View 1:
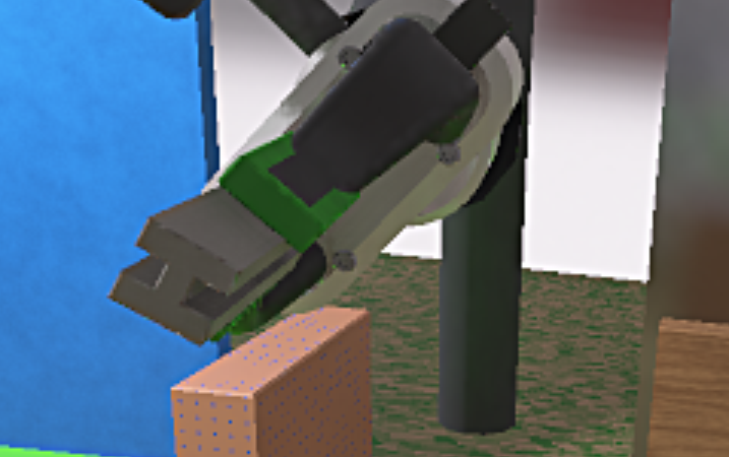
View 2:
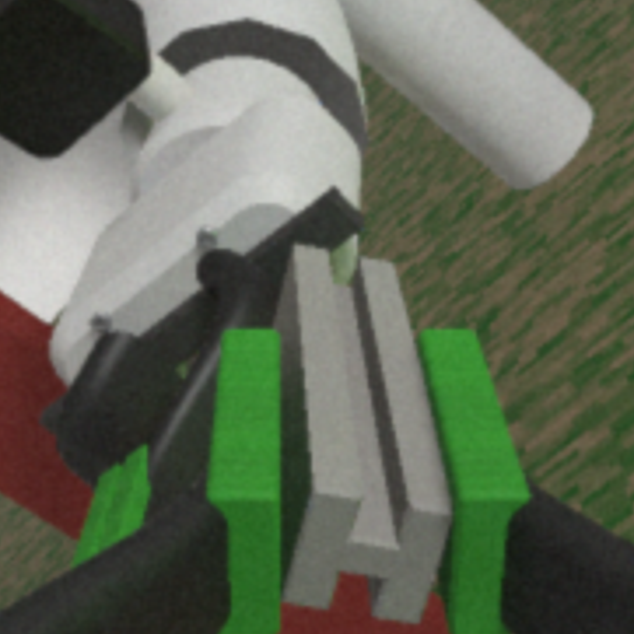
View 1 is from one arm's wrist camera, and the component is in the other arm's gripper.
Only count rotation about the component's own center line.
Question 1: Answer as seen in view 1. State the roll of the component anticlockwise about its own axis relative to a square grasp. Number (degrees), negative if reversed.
13

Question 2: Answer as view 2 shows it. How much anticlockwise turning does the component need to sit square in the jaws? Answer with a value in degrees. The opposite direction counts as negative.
13

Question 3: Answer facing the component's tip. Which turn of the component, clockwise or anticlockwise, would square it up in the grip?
clockwise

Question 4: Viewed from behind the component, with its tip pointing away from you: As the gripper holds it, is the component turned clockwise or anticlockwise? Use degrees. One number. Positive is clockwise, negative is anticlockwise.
13
